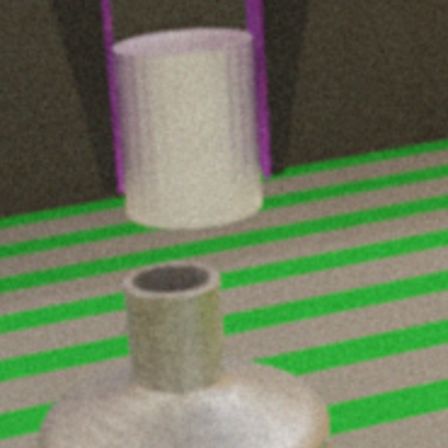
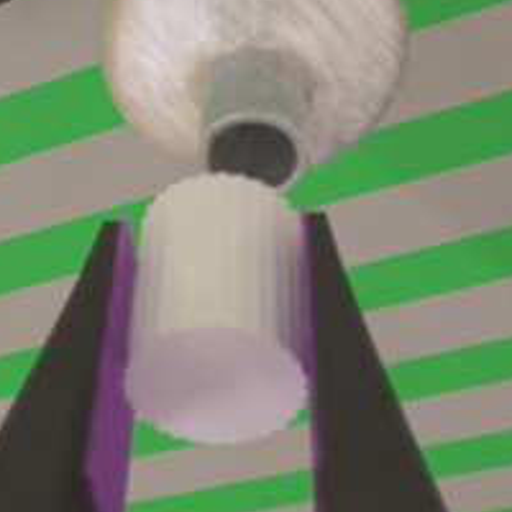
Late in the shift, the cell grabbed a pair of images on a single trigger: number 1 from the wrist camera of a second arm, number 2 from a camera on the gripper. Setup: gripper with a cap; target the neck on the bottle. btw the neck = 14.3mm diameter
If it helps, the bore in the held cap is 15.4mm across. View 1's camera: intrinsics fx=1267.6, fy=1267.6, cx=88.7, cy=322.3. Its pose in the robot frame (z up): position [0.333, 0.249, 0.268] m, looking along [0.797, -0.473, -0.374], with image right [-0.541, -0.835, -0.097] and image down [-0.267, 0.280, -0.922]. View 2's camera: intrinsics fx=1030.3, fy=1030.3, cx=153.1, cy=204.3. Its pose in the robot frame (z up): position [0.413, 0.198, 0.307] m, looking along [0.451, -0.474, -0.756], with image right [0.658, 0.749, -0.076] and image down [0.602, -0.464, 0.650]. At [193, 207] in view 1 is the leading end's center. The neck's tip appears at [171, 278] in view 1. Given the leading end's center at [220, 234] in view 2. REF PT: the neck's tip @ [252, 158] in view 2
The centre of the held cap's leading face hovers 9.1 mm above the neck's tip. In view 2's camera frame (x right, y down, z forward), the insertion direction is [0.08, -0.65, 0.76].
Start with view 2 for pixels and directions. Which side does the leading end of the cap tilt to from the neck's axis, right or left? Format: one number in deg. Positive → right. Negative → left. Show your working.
Leading end at [220, 234]
20 mm back along its center line: [216, 357]
If it were straight, that would be at [215, 356]
The difference has a component of 0.2 px right
At about 9.08 px/mm, that's 0.2 / 9.08 = 0.0 mm
Its back end leans asin(0.0 / 20) = 0° that way
Final answer: 0
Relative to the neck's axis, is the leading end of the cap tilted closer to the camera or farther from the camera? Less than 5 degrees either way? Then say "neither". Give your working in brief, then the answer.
Leading end at [220, 234]
20 mm back along its center line: [216, 357]
If it were straight, that would be at [215, 356]
The difference has a component of 0.5 px farther from the camera
At about 6.01 px/mm, that's 0.5 / 6.01 = 0.1 mm
Its back end leans asin(0.1 / 20) = 0° that way
Final answer: neither
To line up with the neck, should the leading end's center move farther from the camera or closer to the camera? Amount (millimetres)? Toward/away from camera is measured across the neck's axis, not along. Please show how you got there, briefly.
View 2: leading end at [220, 234], neck at [252, 158]
View 1: leading end at [193, 207], neck at [171, 278]
Let g be the gap along the axis, d the offset away from view 2's camera, and s the offset to the right in view 2
s ≈ -3.8 mm
In view 2 it looks 9.5 mm out along the axis: 0.62 g + 0.79 d + 0.02 s = 9.5
In view 1 it looks 10.2 mm out along the axis: 0.94 g + 0.35 d + 0.03 s = 10.2
Solving: g = 9.1 mm, d = 5.0 mm
Final answer: 5.0 mm closer
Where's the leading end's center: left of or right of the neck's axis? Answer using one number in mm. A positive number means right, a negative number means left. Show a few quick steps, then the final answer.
Leading end at [220, 234], neck at [252, 158]
Gap along the axis ≈ 9.1 mm
Pushed straight on, it lands at [222, 188]
Its miss has a component of 28.9 px left
Scale that way ≈ 7.71 px/mm
Offset = 28.9 / 7.71 = 3.7 mm
Final answer: -3.7
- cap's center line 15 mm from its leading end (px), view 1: [186, 107]
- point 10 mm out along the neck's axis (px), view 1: [166, 213]
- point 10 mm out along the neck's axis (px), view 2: [251, 209]
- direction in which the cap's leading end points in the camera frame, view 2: [0.07, -0.65, 0.75]
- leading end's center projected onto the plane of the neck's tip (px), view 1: [197, 265]
